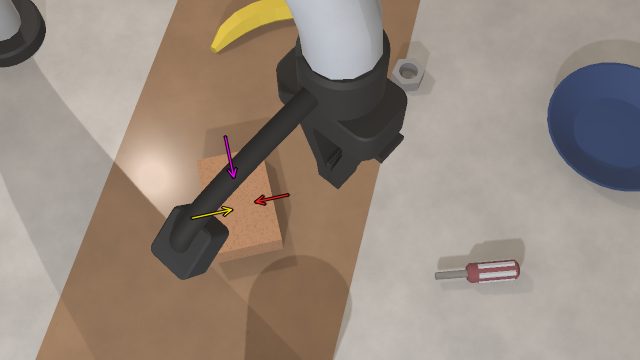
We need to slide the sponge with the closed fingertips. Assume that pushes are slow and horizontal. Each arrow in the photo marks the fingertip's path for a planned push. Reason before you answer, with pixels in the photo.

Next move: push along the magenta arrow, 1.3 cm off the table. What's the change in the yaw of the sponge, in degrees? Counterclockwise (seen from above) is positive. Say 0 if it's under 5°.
Center of mass: (239, 204)
Path: (225, 136) to (233, 177)
Looking along the push, its line passes 0.1 cm right of the center of mass.
That leaves almost no lever to turn it.
Answer: 0
